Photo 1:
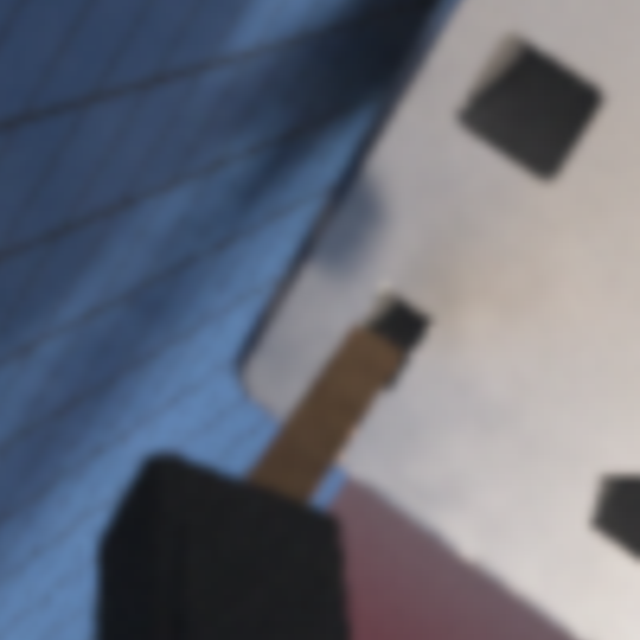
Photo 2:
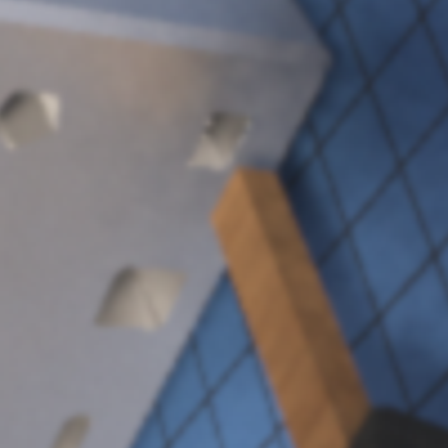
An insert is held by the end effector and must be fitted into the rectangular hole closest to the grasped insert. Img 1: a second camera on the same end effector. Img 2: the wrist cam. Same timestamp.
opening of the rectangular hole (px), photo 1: (386, 339)
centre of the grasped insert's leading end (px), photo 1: (358, 372)
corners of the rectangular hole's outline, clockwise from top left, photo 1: (384, 286), (433, 321), (389, 391), (341, 356)
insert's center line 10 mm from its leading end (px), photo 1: (322, 426)
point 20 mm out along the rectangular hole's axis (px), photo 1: (295, 436)
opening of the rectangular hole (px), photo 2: (220, 141)
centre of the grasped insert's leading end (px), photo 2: (241, 193)
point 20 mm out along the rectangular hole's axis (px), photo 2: (286, 268)
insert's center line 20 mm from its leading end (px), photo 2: (295, 332)
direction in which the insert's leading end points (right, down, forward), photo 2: [-0.29, -0.59, 0.75]
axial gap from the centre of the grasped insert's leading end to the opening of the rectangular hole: 7.9 mm
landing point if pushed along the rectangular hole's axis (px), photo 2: (216, 144)
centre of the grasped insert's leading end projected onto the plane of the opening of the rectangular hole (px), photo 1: (392, 335)
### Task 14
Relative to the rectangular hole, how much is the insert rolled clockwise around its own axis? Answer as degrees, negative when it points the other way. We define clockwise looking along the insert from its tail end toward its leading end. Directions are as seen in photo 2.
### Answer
0
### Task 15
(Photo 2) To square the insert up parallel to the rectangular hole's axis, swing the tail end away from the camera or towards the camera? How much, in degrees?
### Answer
2° away
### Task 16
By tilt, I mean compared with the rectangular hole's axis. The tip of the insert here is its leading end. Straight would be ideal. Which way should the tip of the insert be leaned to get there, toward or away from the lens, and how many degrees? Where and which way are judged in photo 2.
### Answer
Toward the lens, 2°
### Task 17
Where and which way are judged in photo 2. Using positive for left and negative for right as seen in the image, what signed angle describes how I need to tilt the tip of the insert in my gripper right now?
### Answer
4°
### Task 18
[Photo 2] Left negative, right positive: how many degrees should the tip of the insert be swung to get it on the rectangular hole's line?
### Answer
-4°
